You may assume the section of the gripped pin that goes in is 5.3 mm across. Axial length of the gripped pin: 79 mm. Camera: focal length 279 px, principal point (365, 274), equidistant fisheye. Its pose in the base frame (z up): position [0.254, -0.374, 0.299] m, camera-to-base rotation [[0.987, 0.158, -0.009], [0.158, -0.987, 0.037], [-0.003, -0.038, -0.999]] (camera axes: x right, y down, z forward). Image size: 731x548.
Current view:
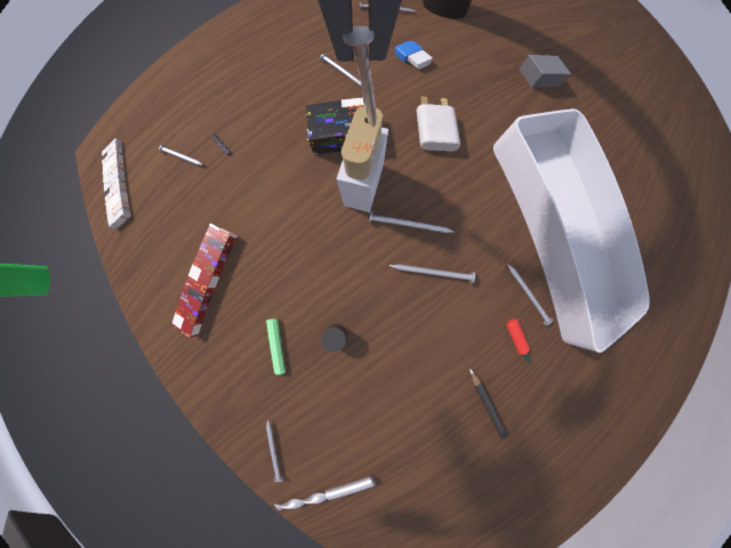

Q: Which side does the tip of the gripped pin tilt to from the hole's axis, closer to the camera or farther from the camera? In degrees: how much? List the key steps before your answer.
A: If it were straight, the gripped pin would be seen about 32° from end-on
It's seen about 29° from end-on
Its top leans 32 - 29 = 3° closer to the camera, so its tip points farther from the camera
Answer: 3° farther

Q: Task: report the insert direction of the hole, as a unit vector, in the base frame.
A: [0.00, 0.00, -1.00]

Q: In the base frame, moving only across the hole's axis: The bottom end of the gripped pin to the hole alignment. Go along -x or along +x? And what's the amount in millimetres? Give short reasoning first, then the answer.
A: Move right ≈ -3.2 mm, along [0.99, 0.13, 0.00]
Move farther from the camera ≈ 8.8 mm, along [-0.13, 0.99, 0.00]
x: -3.2 × 0.99 + 8.8 × -0.13 = -4.3 mm
Answer: 4.3 mm -x

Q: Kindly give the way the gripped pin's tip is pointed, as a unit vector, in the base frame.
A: [0.08, 0.07, -0.99]

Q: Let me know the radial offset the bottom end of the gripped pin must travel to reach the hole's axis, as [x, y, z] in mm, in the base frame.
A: [-4.3, 8.3, 0.0]

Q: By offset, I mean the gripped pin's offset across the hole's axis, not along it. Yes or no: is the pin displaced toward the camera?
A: Yes

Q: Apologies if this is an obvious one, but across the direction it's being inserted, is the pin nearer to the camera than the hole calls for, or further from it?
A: nearer

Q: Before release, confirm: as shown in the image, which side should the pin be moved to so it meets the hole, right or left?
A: Left

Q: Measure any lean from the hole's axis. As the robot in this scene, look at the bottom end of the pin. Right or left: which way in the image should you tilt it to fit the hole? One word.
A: left

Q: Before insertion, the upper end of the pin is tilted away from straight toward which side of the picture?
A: Left

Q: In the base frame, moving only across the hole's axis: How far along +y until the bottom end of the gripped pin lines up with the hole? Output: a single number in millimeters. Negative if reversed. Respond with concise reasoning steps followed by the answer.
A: Move right ≈ -3.2 mm, along [0.99, 0.13, 0.00]
Move farther from the camera ≈ 8.8 mm, along [-0.13, 0.99, 0.00]
y: -3.2 × 0.13 + 8.8 × 0.99 = 8.3 mm
Answer: 8.3

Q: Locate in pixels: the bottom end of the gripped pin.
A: (373, 127)

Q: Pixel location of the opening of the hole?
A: (368, 120)

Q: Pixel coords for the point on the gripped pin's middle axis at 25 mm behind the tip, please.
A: (370, 106)

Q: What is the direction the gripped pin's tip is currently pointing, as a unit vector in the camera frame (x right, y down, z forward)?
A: [0.10, -0.02, 1.00]

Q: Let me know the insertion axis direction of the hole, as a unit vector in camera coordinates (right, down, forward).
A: [0.00, 0.04, 1.00]

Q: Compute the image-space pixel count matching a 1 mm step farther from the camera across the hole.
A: 1.2

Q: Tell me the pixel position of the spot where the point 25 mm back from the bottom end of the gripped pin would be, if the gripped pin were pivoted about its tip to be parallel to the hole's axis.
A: (374, 103)

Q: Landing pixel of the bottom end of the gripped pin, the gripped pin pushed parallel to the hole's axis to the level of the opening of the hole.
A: (373, 131)

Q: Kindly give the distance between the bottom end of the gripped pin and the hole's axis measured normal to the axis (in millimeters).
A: 9.3

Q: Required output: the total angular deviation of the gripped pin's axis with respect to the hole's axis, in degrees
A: 6
